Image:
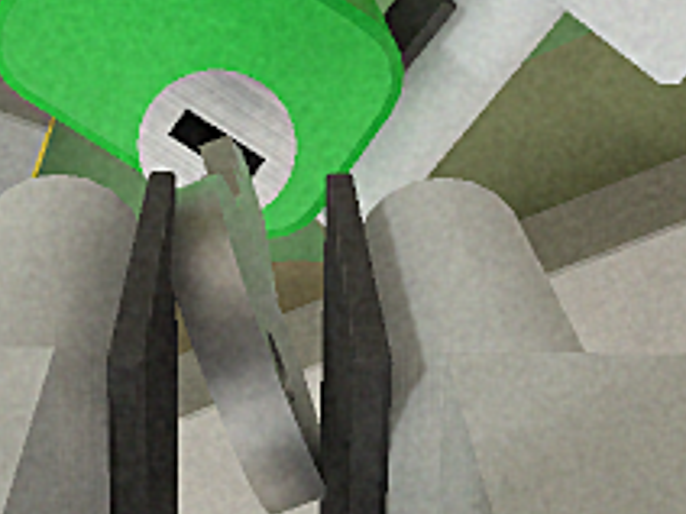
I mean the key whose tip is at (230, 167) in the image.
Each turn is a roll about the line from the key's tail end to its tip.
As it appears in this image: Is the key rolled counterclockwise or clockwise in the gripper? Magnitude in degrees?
Counterclockwise, 21 deg
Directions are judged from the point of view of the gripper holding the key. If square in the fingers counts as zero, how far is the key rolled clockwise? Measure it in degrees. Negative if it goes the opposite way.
-21
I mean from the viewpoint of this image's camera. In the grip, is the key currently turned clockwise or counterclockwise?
Counterclockwise
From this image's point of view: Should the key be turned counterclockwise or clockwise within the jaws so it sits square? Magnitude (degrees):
Clockwise, 21 deg
